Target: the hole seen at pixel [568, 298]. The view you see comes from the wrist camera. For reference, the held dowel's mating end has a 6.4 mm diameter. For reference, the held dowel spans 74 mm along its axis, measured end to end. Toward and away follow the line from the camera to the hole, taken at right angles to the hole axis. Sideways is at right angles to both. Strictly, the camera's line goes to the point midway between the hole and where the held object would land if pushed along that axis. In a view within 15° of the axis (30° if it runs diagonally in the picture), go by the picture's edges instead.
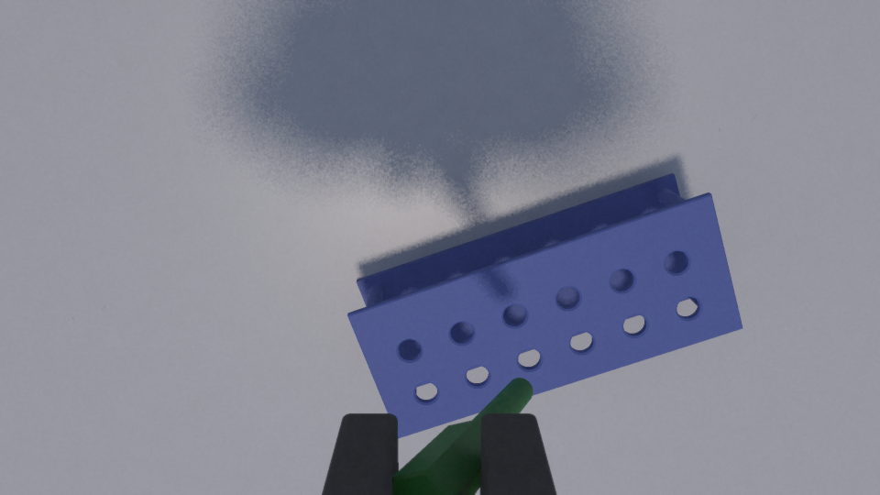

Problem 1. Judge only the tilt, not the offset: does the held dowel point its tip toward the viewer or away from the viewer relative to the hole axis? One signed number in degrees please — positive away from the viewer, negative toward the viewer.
+21

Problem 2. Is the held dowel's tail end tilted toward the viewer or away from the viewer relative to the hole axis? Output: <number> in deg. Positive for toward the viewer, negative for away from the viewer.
+21

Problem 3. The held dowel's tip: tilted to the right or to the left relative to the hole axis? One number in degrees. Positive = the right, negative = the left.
+12

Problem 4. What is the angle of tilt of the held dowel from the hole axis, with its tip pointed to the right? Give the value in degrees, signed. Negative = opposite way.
+12

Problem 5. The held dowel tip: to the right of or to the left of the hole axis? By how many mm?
left, 21.8 mm

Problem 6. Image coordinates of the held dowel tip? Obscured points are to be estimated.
(520, 390)

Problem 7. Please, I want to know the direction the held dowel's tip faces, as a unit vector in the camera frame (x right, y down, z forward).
[0.31, -0.03, 0.95]

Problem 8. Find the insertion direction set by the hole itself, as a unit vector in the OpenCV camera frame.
[-0.03, -0.28, 0.96]

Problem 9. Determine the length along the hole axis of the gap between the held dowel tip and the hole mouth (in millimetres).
47.1 mm

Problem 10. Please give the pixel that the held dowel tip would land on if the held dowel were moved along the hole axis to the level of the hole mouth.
(499, 317)
